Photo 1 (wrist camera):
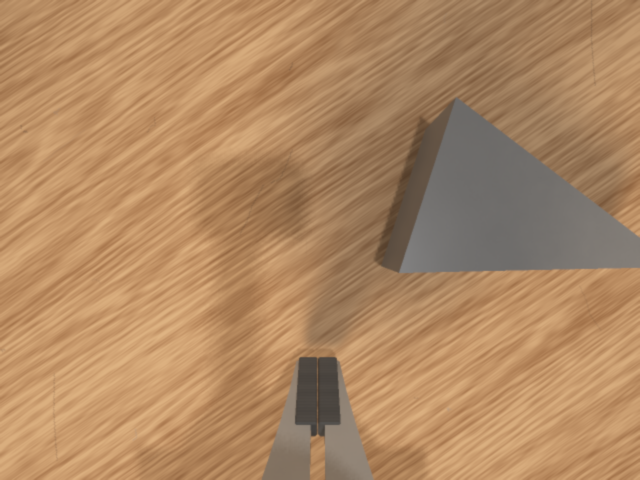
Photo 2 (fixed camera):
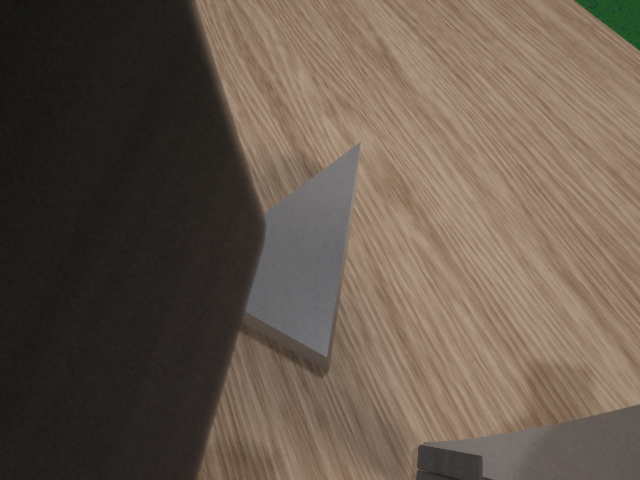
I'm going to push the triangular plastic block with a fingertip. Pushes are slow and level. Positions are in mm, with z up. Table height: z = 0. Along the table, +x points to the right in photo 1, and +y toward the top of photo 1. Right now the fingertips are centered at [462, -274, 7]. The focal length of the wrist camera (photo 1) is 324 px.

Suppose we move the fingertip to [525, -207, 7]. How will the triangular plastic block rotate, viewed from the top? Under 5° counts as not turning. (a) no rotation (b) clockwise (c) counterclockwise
b
